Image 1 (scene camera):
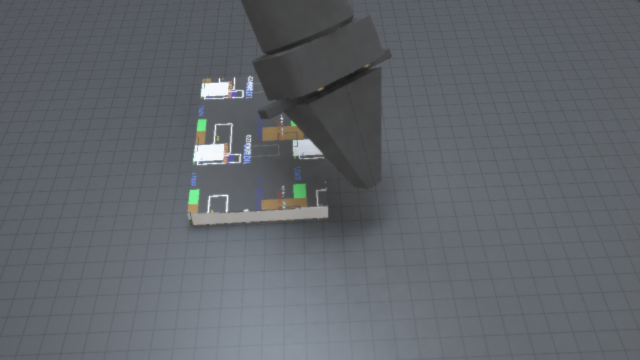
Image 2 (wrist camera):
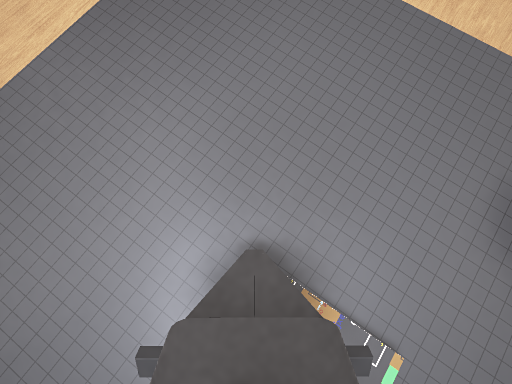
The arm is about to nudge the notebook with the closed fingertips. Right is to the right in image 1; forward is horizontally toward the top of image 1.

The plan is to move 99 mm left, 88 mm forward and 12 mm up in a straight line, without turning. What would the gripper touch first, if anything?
Nothing
